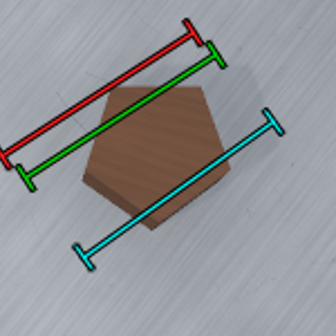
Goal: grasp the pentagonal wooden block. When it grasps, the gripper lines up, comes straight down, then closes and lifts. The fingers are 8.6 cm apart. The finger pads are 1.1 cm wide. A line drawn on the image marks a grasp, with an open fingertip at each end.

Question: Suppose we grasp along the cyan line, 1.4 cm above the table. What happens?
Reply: It's held firmly, and lifts cleanly.
